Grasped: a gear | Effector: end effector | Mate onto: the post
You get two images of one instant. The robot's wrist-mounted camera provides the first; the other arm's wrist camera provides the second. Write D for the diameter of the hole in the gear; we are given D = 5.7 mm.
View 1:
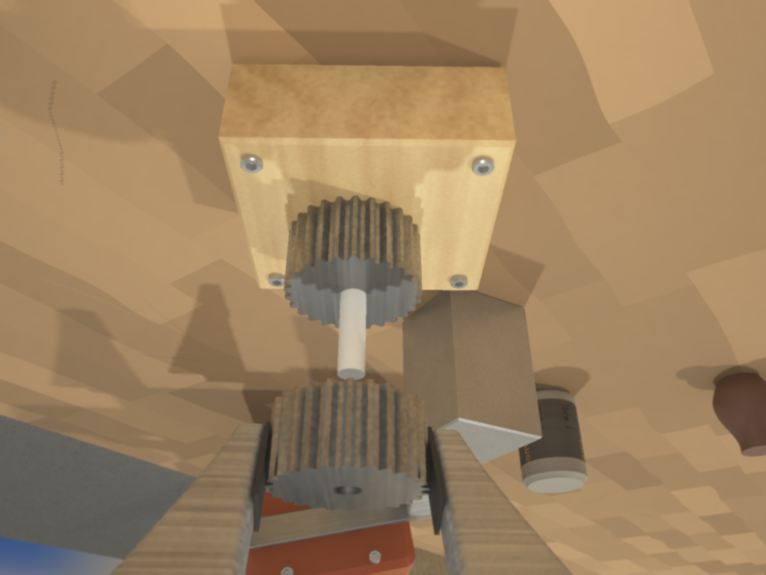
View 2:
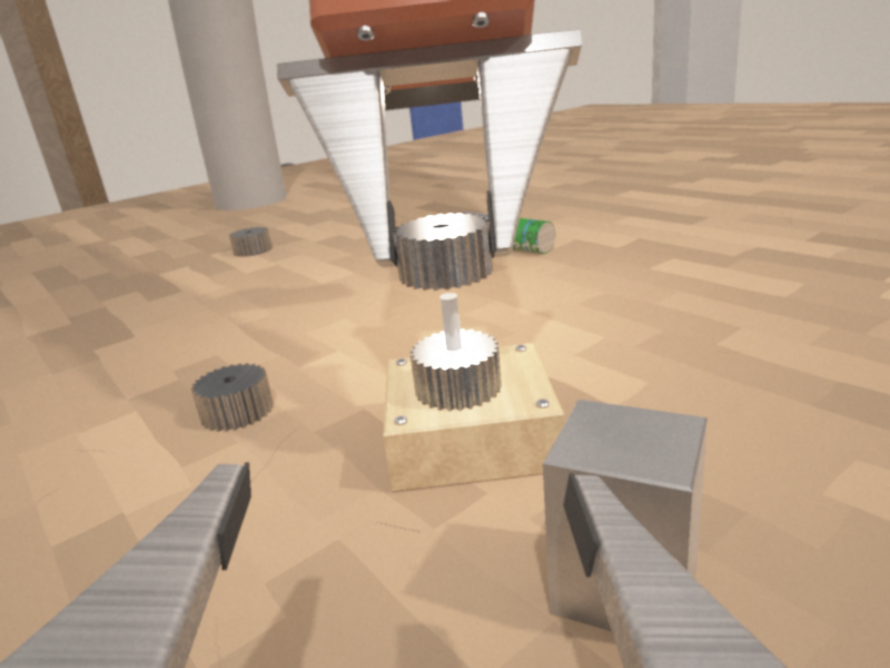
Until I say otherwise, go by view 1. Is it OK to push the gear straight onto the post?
Yes. It's lined up and straight, so push it straight on.
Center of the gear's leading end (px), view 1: (350, 410)
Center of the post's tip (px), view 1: (351, 374)
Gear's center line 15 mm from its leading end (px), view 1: (347, 489)
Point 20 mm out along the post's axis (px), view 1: (348, 476)
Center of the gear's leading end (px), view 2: (446, 273)
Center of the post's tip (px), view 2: (448, 296)
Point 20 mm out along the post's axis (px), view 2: (441, 234)
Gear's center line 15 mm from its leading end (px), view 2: (440, 226)
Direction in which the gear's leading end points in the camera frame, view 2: [0.11, 0.91, 0.41]
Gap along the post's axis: 7 mm
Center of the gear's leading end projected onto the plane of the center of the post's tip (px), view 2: (448, 296)
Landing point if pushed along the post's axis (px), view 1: (351, 374)
